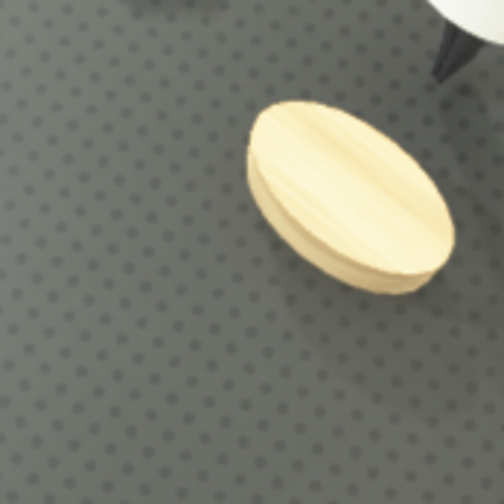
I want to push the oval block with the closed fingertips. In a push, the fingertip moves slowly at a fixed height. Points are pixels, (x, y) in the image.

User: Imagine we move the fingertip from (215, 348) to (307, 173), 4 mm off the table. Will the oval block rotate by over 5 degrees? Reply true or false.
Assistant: true
